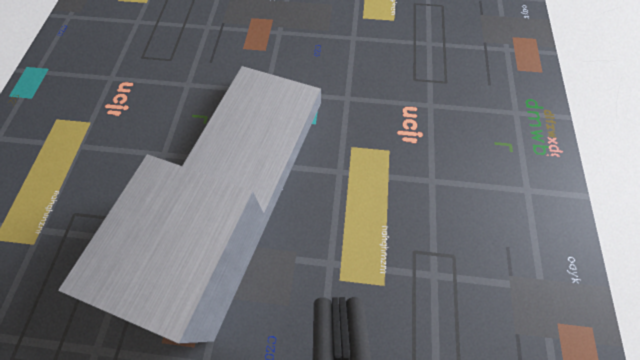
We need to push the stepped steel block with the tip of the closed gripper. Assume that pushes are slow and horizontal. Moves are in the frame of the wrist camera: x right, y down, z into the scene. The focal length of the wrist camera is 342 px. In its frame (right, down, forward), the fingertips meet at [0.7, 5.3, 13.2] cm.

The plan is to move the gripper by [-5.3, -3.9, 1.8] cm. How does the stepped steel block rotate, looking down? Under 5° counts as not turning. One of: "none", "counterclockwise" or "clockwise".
none
